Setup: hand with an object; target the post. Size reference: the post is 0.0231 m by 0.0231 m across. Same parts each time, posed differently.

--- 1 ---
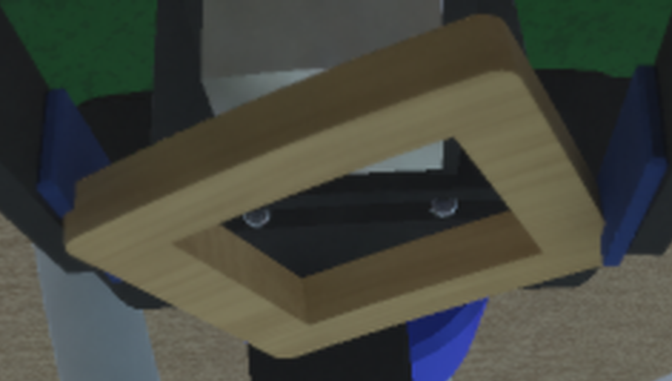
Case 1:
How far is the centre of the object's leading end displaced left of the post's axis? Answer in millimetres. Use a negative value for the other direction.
-2.6
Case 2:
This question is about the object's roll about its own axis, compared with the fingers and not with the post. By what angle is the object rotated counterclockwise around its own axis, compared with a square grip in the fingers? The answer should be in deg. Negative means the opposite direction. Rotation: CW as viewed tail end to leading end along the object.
22
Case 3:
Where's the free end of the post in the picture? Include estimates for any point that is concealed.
[332, 125]

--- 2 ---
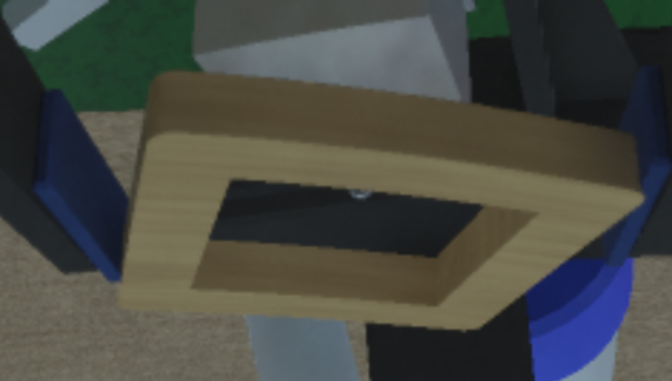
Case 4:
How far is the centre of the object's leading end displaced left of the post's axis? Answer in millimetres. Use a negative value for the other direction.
-0.7
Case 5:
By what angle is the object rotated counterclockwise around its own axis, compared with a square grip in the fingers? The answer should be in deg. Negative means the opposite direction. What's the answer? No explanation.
-19
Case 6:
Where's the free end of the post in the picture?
[341, 91]

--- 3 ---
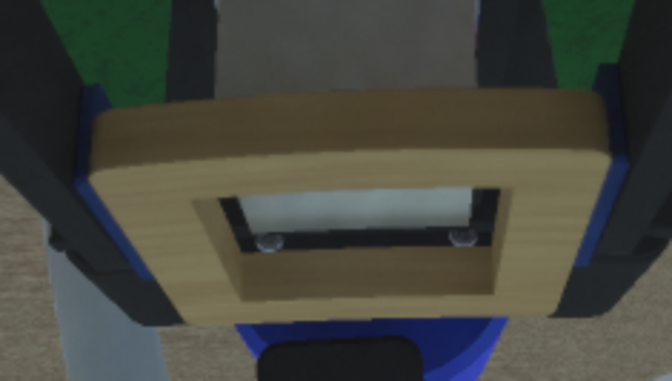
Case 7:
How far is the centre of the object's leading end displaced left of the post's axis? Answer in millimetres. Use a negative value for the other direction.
-0.5
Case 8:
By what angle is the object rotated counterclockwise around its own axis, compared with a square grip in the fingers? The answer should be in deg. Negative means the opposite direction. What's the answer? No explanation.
0
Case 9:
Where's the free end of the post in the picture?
[353, 182]

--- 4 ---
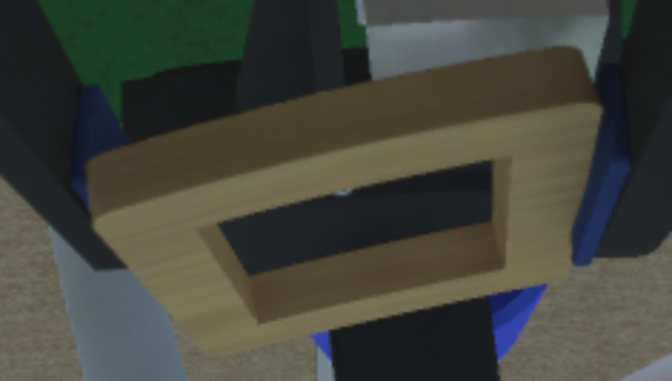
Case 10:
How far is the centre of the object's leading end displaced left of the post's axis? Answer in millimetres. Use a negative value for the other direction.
14.0
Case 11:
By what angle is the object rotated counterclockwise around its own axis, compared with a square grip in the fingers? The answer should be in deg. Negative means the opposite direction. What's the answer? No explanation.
3
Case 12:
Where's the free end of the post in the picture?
[484, 79]

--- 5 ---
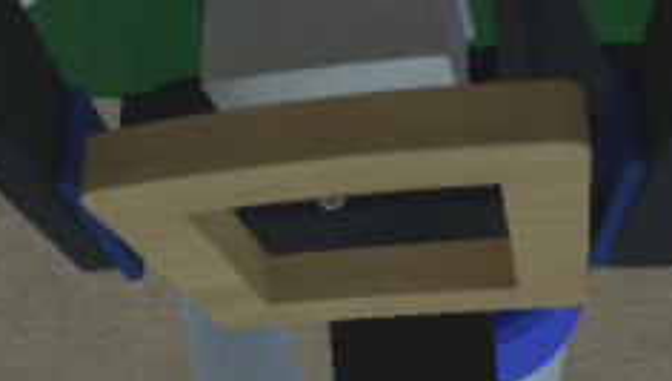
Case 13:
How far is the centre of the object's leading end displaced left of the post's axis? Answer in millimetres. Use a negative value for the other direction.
-1.8
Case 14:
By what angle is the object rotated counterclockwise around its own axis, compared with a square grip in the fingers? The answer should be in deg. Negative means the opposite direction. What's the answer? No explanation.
8
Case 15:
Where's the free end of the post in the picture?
[347, 122]

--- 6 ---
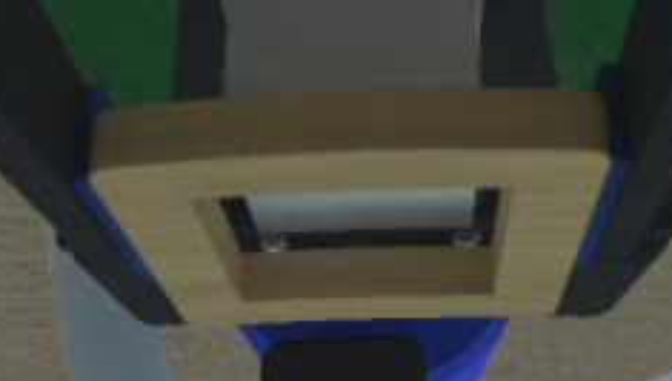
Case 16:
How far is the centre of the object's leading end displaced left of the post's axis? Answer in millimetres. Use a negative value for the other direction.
0.0
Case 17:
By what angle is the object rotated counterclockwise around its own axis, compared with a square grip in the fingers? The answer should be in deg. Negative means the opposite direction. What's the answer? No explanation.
0
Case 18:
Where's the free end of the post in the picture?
[358, 184]

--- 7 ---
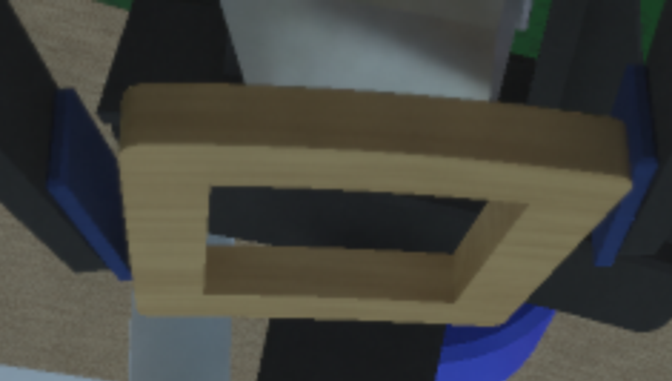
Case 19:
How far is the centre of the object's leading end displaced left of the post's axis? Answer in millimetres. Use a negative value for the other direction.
-2.2
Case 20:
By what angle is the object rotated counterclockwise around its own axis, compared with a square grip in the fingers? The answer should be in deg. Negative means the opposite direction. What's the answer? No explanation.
-12
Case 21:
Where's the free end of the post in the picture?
[361, 74]

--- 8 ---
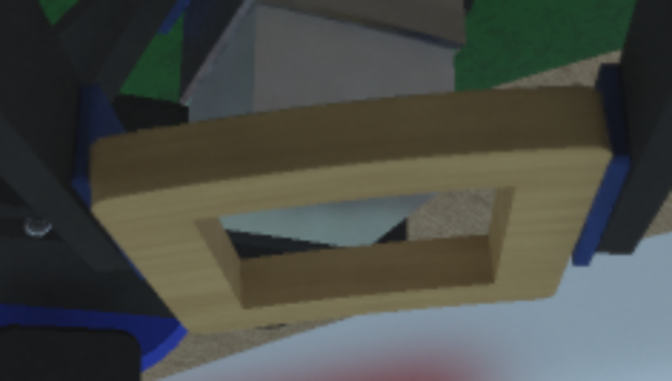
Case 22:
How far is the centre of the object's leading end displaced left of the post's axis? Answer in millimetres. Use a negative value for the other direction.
-4.3
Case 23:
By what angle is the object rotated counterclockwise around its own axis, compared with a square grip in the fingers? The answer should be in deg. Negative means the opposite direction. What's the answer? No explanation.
0
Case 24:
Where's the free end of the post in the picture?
[315, 199]
